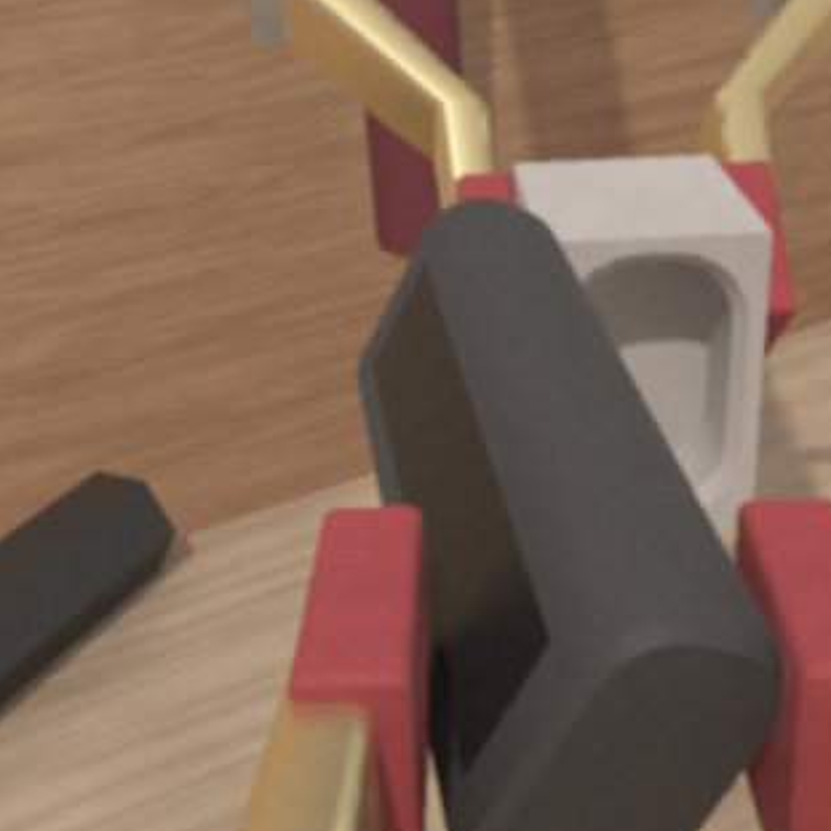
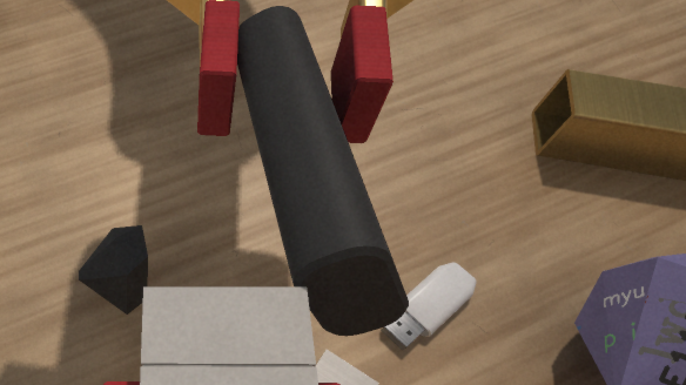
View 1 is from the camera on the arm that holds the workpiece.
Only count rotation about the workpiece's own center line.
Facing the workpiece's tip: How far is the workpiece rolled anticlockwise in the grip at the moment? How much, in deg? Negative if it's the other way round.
28

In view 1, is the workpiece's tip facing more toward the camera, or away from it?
away

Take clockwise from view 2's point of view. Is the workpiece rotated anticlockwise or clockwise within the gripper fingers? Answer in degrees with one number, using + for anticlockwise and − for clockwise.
28

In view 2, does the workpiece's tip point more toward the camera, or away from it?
toward
